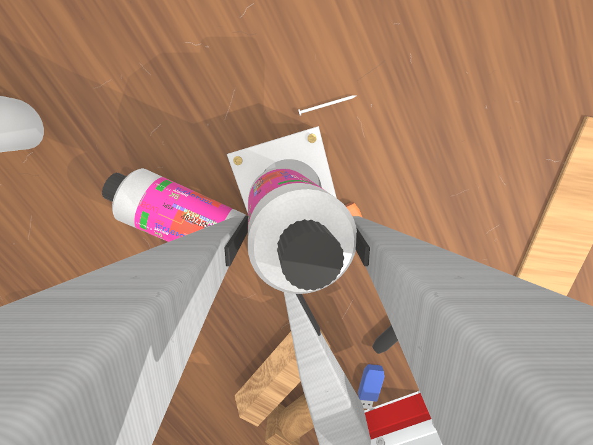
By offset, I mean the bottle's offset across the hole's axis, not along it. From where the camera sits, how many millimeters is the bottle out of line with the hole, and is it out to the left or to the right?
5.3 mm, to the left
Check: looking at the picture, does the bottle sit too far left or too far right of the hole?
Too far left
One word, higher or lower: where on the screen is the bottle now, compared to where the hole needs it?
lower
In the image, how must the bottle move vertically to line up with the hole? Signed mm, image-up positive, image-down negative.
+3.0 mm
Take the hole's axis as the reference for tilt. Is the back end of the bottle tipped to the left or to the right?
right
